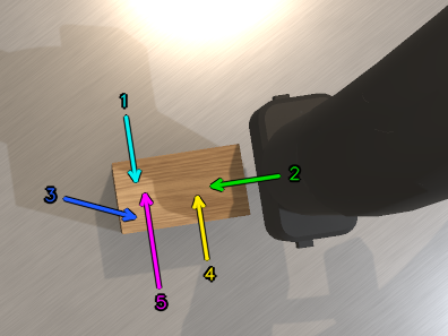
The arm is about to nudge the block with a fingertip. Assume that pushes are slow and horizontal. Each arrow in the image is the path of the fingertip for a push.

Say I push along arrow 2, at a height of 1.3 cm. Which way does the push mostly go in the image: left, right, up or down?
left

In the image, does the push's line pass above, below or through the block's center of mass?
Through it

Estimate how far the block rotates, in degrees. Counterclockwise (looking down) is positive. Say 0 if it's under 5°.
0
